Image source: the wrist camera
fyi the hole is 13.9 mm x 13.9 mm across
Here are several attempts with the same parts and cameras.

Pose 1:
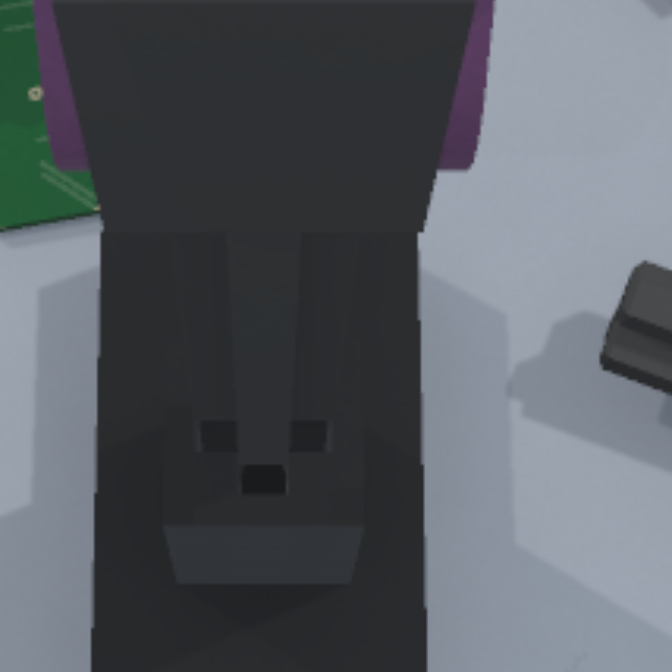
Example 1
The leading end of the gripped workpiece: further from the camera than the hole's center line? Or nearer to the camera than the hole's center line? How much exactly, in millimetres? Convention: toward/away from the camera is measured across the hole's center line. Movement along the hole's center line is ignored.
0.0 mm

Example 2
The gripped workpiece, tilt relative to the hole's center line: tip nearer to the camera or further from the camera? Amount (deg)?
0 deg

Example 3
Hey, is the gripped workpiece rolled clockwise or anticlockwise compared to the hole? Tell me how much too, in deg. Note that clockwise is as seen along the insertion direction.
0 deg

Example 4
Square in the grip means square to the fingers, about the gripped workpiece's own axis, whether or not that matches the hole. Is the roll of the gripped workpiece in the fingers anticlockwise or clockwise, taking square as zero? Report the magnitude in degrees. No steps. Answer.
0 deg

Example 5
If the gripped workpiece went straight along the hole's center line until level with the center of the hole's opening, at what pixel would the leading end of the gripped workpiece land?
(263, 428)

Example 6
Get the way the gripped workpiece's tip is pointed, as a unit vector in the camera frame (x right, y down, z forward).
[0.00, 0.25, 0.97]

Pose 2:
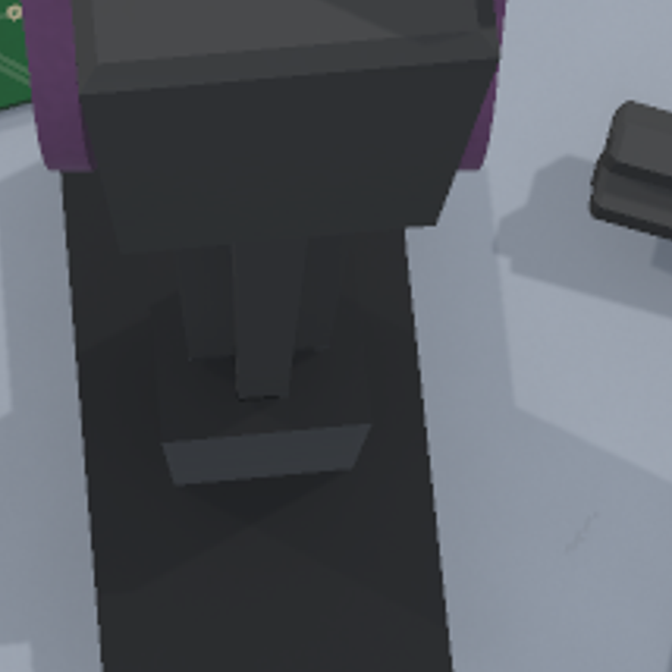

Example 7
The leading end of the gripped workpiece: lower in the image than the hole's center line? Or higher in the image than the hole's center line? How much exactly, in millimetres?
0.0 mm

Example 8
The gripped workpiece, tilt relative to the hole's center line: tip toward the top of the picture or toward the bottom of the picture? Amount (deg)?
0 deg

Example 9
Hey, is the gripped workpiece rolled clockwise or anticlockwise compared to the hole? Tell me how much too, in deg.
0 deg

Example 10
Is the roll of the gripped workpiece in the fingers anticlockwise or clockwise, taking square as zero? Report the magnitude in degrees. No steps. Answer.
6 deg anticlockwise

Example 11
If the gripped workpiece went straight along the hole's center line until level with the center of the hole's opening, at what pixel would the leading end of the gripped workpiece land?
(256, 330)

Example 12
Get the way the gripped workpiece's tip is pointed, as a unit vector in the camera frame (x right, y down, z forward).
[-0.01, 0.14, 0.99]

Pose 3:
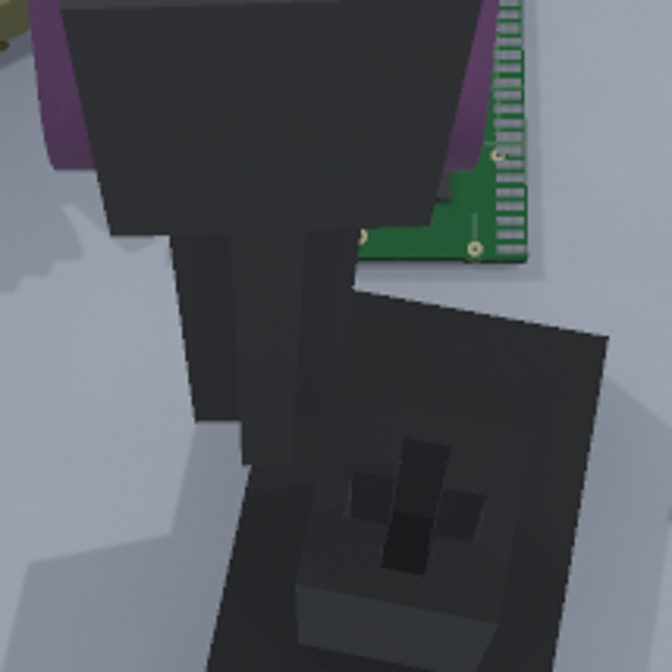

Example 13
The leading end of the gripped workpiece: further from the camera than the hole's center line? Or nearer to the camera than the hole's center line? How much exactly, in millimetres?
7.5 mm further

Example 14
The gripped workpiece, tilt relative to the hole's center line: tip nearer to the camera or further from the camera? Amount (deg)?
2 deg further

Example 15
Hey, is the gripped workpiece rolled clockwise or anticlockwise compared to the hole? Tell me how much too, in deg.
14 deg anticlockwise

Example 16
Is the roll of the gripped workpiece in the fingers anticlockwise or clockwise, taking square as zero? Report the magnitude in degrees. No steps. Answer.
2 deg anticlockwise

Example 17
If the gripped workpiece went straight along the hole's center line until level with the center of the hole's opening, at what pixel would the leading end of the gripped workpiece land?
(266, 429)

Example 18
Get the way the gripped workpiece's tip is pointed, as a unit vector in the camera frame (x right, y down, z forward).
[0.00, 0.25, 0.97]

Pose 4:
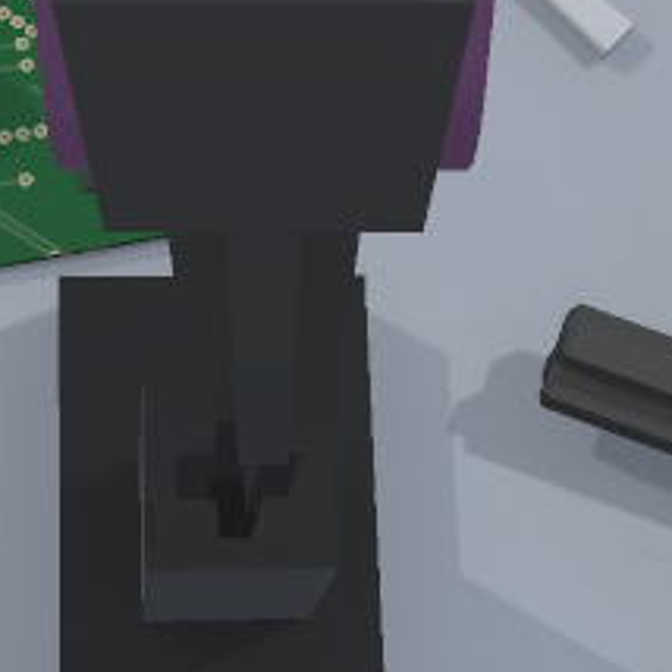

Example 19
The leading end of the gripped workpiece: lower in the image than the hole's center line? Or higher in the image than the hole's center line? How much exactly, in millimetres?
2.8 mm higher

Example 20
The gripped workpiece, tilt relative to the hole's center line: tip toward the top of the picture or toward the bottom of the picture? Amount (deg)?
0 deg

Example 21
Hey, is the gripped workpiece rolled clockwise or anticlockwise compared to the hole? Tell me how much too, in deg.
2 deg clockwise

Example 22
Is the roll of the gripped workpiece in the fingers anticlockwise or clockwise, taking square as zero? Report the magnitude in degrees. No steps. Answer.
0 deg

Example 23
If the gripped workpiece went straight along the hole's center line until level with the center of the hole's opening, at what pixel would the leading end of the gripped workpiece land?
(250, 450)

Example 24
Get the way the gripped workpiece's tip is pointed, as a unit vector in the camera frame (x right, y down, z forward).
[0.00, 0.25, 0.97]

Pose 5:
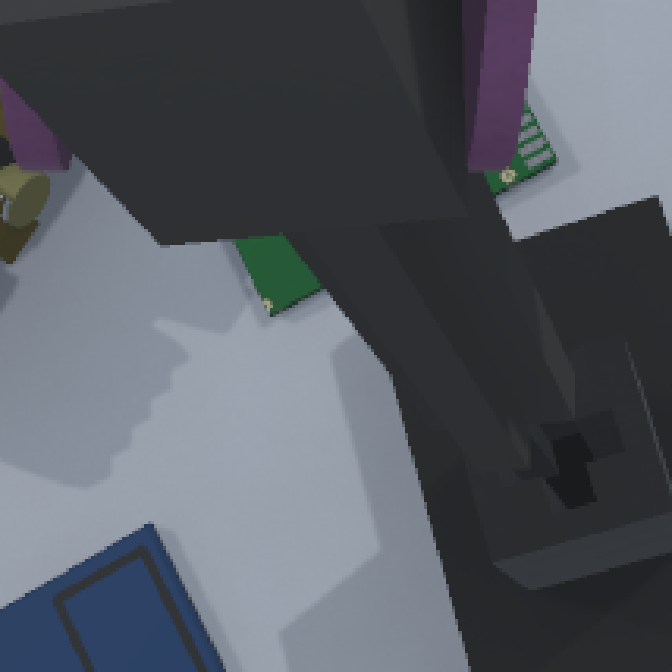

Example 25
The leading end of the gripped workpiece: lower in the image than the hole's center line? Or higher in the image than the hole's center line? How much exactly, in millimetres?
0.4 mm lower

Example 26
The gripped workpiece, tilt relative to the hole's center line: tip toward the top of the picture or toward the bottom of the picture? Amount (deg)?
5 deg down

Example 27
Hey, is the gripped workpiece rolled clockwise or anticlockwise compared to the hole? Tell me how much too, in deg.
14 deg clockwise

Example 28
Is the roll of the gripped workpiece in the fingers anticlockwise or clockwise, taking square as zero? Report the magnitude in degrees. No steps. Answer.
1 deg clockwise

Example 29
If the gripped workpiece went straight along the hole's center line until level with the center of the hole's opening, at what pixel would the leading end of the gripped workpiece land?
(540, 452)

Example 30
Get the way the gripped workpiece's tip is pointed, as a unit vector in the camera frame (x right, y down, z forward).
[0.29, 0.25, 0.92]

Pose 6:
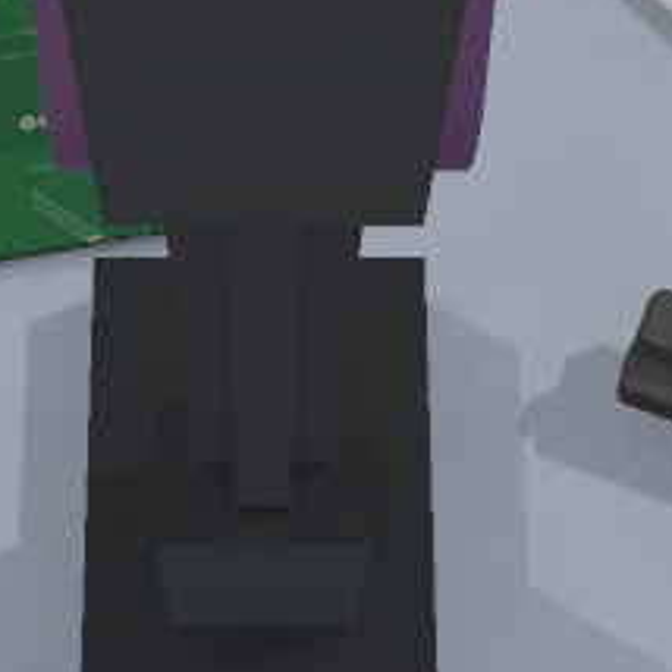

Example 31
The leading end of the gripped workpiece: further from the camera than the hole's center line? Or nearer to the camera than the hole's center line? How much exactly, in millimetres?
0.1 mm further

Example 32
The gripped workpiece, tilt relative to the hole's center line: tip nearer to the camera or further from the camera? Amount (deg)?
0 deg

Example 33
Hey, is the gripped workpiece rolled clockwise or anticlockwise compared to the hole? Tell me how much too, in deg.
0 deg

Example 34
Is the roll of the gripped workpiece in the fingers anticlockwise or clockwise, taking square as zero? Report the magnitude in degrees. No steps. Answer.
0 deg

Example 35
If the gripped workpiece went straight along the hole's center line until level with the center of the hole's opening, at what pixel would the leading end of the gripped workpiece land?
(263, 443)

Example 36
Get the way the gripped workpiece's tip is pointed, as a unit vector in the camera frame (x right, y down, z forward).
[0.00, 0.31, 0.95]

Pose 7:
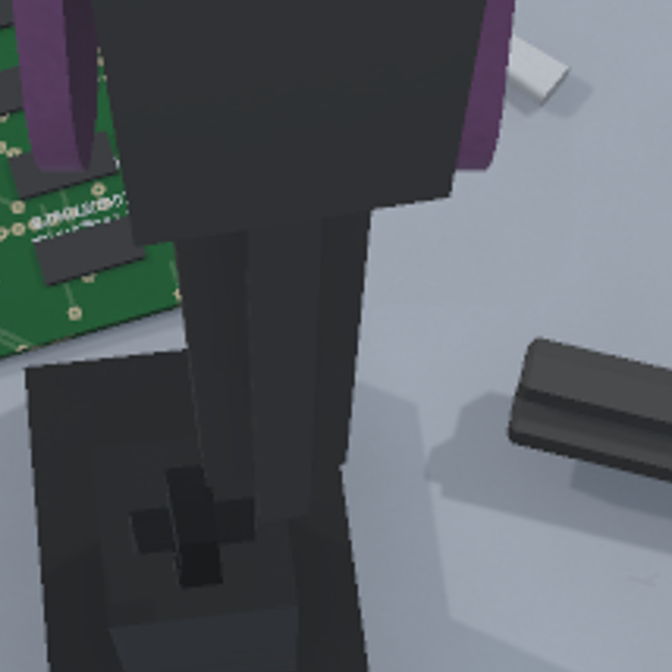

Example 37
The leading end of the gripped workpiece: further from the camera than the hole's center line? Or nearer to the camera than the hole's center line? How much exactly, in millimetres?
1.0 mm nearer

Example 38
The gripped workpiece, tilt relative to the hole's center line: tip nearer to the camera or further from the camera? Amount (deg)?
0 deg

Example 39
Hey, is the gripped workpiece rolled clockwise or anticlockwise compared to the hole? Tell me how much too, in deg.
3 deg anticlockwise

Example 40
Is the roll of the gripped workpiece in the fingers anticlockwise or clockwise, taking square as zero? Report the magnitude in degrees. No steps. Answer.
10 deg anticlockwise

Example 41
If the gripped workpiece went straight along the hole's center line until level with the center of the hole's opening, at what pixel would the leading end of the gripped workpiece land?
(273, 528)

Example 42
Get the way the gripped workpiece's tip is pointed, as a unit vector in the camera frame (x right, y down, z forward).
[0.01, 0.33, 0.95]

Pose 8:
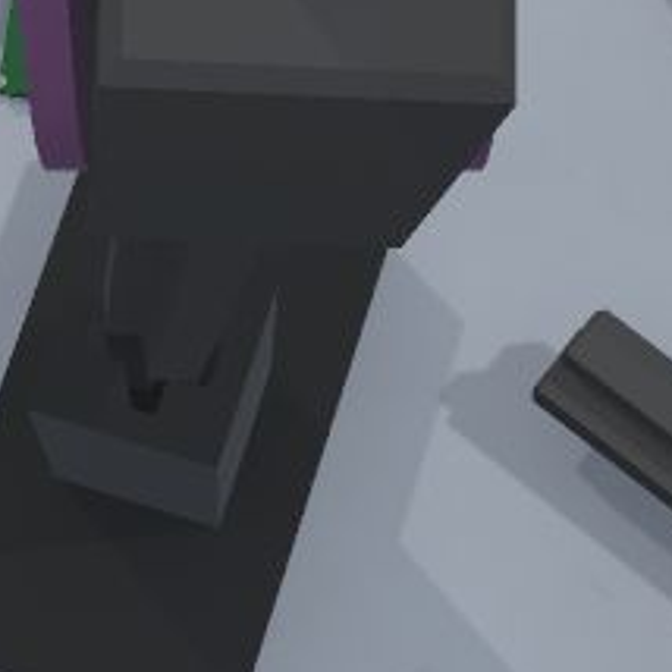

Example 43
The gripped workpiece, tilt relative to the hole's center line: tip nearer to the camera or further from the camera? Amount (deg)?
7 deg further

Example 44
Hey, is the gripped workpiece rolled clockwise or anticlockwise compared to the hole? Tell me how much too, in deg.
18 deg anticlockwise

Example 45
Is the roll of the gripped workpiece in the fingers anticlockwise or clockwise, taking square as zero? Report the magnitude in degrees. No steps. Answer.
0 deg

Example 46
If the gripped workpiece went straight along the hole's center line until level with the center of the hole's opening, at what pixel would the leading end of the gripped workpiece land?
(176, 345)

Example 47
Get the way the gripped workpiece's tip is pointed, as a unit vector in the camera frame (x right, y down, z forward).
[-0.11, 0.12, 0.99]
